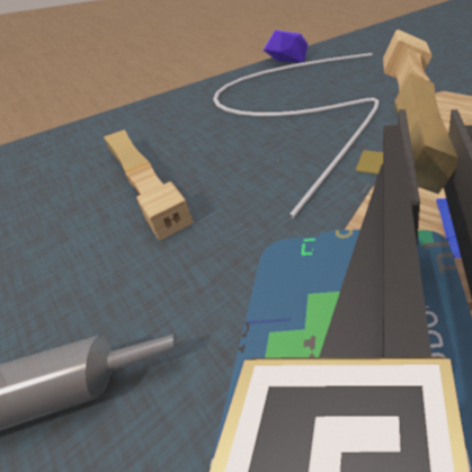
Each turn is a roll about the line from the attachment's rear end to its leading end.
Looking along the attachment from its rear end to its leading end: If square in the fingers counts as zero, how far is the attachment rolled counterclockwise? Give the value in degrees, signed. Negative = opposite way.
-24

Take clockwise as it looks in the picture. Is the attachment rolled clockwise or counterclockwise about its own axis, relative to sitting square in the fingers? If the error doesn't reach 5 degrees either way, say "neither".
clockwise
